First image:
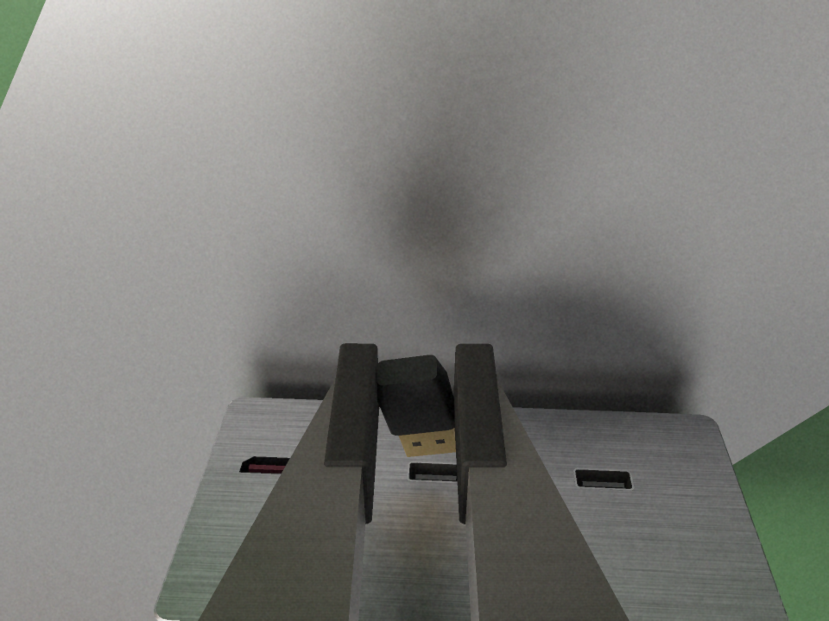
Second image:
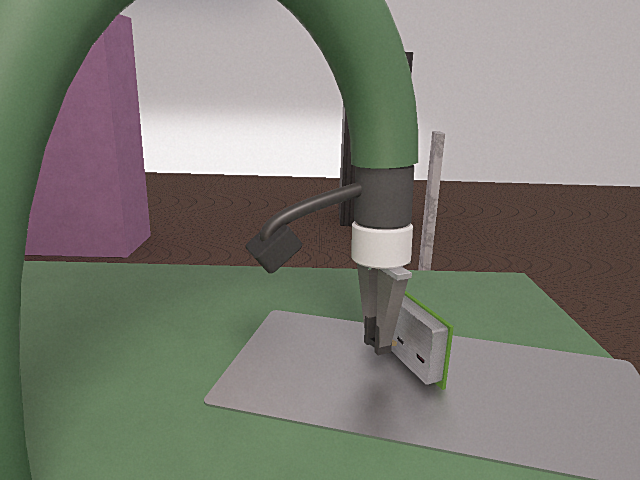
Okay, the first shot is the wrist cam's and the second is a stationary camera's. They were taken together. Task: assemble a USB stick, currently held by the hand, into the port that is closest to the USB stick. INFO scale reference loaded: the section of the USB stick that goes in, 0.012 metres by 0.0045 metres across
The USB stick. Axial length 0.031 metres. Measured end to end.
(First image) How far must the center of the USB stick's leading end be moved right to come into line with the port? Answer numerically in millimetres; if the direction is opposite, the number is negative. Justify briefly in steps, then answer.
Tip at x=432, y=446, port at x=436, y=472
Gap along the axis ≈ 9.7 mm
Pushed straight in, it lands at x=432, y=474
Its miss has a component of 4.0 px left
Scale that way ≈ 4.22 px/mm
Offset = 4.0 / 4.22 = 0.9 mm
Answer: 0.9
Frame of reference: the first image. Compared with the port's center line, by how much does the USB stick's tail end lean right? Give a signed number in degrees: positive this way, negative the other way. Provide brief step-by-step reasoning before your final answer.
Tip at x=432, y=446
30 mm back along its center line: x=407, y=372
If it were straight, that would be at x=434, y=346
The difference has a component of 25.6 px left
At about 4.98 px/mm, that's 25.6 / 4.98 = 5.1 mm
Its tail end leans asin(5.1 / 30) = 10° that way, so its tip points right
Answer: -10
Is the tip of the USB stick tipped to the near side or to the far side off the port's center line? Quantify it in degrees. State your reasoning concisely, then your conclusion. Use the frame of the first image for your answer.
Tip at x=432, y=446
30 mm back along its center line: x=407, y=372
If it were straight, that would be at x=434, y=346
The difference has a component of 22.3 px to the near side
At about 3.28 px/mm, that's 22.3 / 3.28 = 6.8 mm
Its tail end leans asin(6.8 / 30) = 13° that way, so its tip points to the far side
Answer: 13° to the far side
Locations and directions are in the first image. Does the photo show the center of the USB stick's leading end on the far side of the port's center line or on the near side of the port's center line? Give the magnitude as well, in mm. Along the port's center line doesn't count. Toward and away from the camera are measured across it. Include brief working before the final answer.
The first image: tip at x=432, y=446, port at x=436, y=472
The second image: tip at x=393, y=341, port at x=400, y=340
Let g be the gap along the axis, d the offset away from the first image's camera, and s the offset to the right in the first image
s ≈ -0.9 mm
In the first image it looks 5.8 mm out along the axis: 0.65 g + 0.76 d = 5.8
In the second image it looks 0.0 mm across the axis (down is positive): 0.83 d - 0.56 s = 0.0
Solving: g = 9.6 mm, d = -0.6 mm
Answer: 0.6 mm to the near side
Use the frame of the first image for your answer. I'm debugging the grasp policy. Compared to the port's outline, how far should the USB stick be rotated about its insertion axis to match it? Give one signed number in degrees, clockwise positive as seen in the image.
3°
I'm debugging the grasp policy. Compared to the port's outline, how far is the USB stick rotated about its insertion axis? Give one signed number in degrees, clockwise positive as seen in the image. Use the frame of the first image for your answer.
-3°
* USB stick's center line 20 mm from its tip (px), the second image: x=379, y=342
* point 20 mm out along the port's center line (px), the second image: x=384, y=343
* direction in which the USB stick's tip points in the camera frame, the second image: [0.80, 0.08, 0.59]
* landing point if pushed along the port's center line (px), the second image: x=400, y=340
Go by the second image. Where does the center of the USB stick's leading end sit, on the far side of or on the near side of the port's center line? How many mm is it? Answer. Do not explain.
1.2 mm to the near side
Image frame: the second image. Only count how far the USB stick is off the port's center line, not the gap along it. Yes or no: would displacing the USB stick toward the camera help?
No
